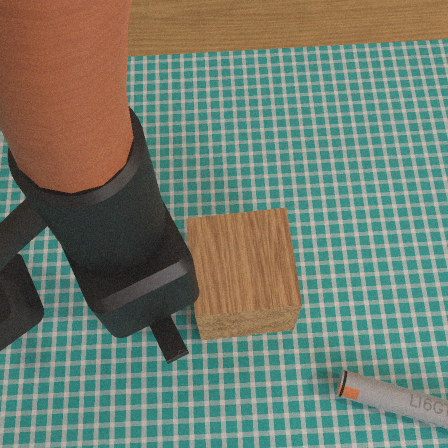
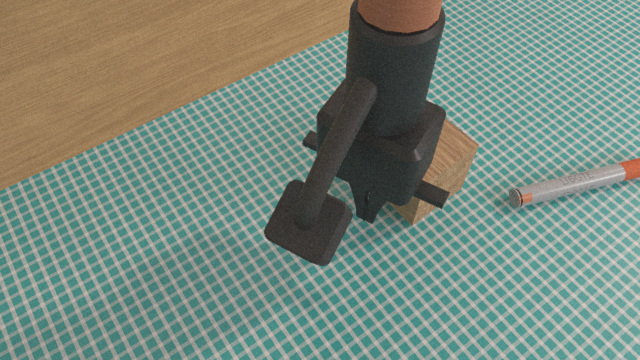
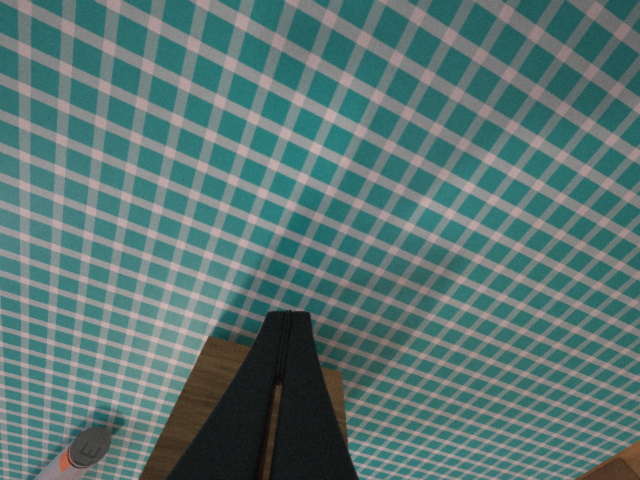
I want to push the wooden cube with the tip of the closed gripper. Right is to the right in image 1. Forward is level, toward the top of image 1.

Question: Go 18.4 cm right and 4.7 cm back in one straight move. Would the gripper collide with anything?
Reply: Yes
